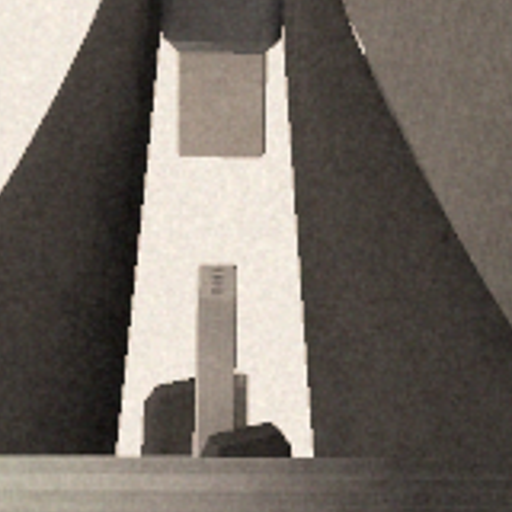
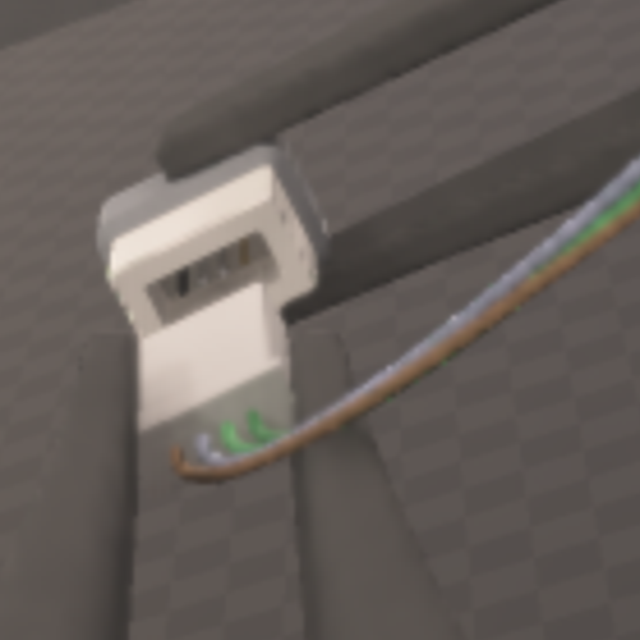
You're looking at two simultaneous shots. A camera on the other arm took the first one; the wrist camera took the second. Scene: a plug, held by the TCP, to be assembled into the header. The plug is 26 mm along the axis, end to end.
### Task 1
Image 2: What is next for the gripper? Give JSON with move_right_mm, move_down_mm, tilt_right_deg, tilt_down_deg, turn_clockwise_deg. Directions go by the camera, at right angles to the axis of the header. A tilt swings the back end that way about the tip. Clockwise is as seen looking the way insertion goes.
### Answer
{"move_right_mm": 0.1, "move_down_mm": 0.1, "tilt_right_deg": 0, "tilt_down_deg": 0, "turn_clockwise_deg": 0}
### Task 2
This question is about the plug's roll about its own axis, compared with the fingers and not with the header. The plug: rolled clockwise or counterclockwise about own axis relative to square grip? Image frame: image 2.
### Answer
counterclockwise
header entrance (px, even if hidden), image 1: x=220, y=135
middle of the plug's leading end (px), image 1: x=217, y=280
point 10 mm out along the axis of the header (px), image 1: x=218, y=221
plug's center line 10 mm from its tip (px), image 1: x=215, y=363
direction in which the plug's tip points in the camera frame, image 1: [0.03, -0.96, -0.27]
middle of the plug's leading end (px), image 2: x=212, y=334
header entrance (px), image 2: x=213, y=281
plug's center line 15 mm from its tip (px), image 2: x=213, y=388
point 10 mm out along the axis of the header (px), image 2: x=213, y=312
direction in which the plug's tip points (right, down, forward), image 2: [-0.02, -0.38, 0.92]
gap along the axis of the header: 17.0 mm
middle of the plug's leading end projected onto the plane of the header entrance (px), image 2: x=212, y=280
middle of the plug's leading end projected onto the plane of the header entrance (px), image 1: x=219, y=135
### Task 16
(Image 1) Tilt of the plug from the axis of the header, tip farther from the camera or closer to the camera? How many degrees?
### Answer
0°
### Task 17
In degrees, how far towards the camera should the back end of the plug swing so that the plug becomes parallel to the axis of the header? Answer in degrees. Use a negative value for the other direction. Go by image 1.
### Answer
0
